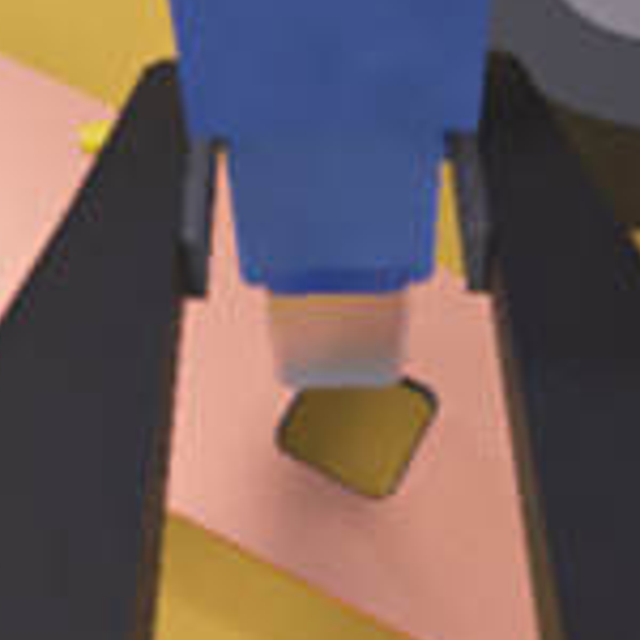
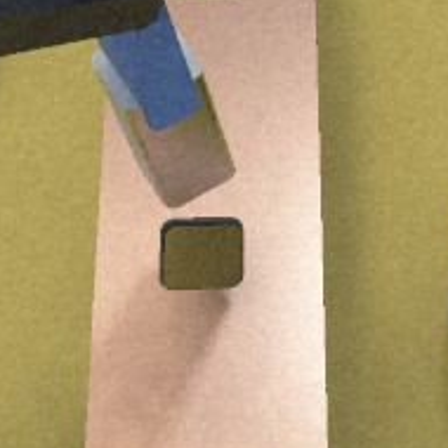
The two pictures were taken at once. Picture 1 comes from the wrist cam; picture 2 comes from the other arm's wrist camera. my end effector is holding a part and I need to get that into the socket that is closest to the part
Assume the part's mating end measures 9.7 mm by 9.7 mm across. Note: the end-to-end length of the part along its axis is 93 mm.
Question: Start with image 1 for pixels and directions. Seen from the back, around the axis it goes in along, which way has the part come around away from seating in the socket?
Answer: Counterclockwise
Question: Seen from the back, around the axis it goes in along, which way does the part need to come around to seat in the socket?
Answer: Clockwise
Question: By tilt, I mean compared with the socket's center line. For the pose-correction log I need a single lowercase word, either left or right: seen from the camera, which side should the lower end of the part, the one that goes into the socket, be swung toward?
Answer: left
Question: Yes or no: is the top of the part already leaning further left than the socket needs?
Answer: yes
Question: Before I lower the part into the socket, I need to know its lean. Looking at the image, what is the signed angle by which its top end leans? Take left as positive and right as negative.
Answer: 3.2°
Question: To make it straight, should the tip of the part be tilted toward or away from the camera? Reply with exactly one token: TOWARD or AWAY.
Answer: TOWARD
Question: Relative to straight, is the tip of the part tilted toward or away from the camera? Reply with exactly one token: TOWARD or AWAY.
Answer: AWAY
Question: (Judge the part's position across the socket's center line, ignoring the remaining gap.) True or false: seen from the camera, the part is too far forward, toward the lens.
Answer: False
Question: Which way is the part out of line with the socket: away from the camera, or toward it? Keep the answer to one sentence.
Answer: It is out of line away from the camera.
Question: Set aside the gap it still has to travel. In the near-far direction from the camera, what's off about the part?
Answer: It's too far from the camera.
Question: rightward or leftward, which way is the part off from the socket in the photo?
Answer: leftward
